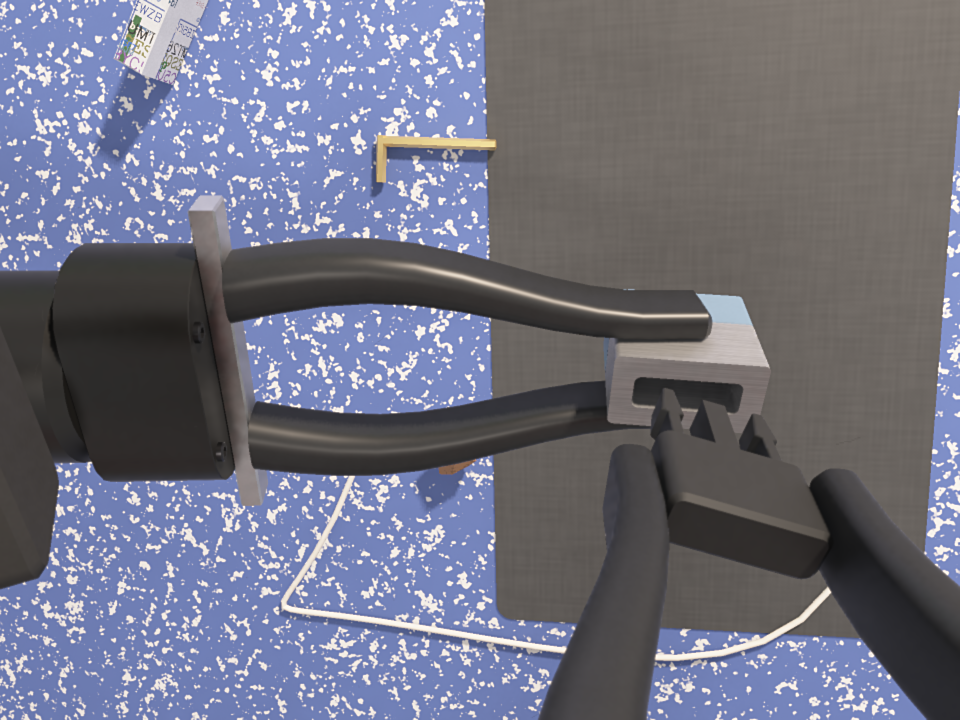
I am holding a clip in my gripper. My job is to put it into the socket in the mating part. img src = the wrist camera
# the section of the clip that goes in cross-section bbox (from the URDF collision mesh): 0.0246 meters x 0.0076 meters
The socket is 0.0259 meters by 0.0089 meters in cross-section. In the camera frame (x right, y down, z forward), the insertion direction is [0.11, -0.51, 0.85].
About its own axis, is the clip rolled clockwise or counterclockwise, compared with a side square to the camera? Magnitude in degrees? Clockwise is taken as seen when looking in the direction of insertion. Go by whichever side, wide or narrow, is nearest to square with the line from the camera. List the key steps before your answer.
Across its leading end, its midline runs from x=657, y=402 to x=756, y=430
Square to the camera, that would run from x=655, y=430 to x=759, y=402
So it's rolled about 36° clockwise
Answer: clockwise, 36°
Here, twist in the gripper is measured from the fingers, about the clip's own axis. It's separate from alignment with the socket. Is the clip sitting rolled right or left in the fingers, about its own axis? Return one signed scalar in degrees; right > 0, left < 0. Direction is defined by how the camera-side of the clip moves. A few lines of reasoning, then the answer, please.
Across its leading end, its midline runs from x=657, y=402 to x=756, y=430
Square in the fingers, that would run from x=654, y=410 to x=759, y=422
So it's rolled about 10° right
Answer: 10
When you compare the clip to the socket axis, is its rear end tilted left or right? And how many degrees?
right, 2°
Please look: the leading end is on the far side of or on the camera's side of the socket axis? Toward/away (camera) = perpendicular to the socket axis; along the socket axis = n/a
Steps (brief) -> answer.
Leading end at x=706, y=416, socket at x=686, y=395
Gap along the axis ≈ 21.3 mm
Pushed straight in, it lands at x=693, y=364
Its miss has a component of 28.8 px towards the camera
Scale that way ≈ 3.5 px/mm
Offset = 28.8 / 3.5 = 8.2 mm
Answer: camera's side
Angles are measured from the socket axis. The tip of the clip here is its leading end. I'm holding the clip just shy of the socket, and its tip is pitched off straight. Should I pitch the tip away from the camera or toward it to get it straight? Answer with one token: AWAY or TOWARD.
TOWARD
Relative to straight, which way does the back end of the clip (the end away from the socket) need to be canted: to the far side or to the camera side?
Far side
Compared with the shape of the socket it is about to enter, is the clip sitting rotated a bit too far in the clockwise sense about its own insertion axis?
Yes
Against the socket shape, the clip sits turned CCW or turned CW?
CW
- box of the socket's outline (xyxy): [630, 376, 744, 415]
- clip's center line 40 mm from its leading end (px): x=742, y=534
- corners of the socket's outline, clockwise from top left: x=635, y=376, x=744, y=384, x=737, y=415, x=630, y=406
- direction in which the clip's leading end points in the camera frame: [0.11, -0.43, 0.90]
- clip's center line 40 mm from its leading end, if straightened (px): x=739, y=551
